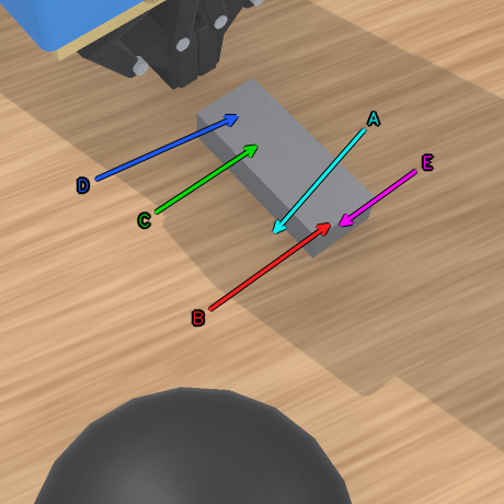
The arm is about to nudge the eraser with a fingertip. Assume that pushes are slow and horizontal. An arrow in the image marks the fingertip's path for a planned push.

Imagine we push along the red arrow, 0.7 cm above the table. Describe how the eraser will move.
It slides, and turns counterclockwise by about 30° (seen from above).
